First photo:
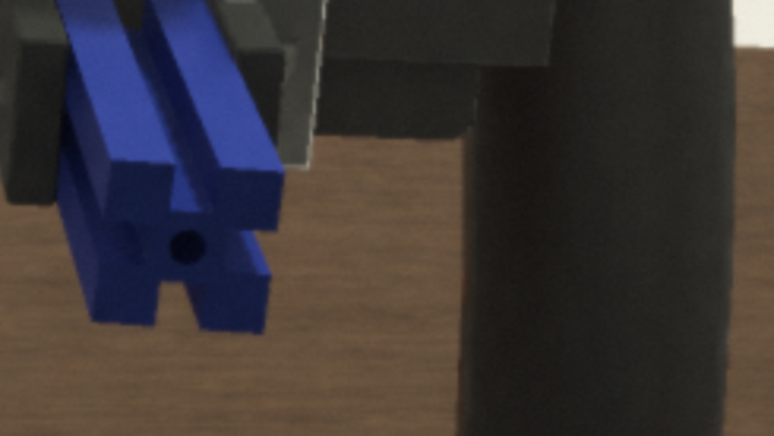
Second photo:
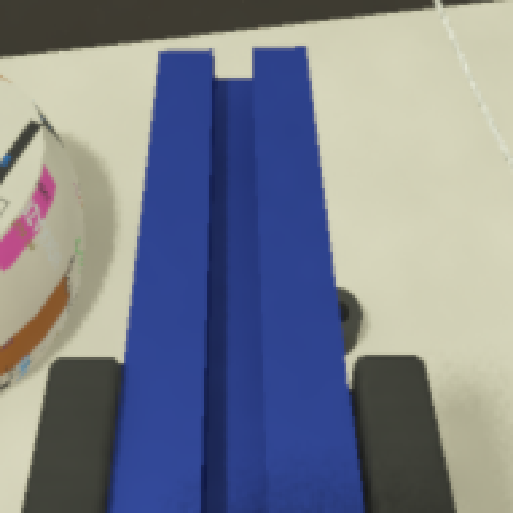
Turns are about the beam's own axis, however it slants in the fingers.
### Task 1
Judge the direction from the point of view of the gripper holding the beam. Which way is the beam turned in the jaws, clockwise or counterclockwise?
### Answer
Counterclockwise
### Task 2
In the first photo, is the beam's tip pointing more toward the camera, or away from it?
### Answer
Toward
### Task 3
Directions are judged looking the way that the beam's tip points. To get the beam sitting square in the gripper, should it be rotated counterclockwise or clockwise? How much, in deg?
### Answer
Clockwise, 1.9°
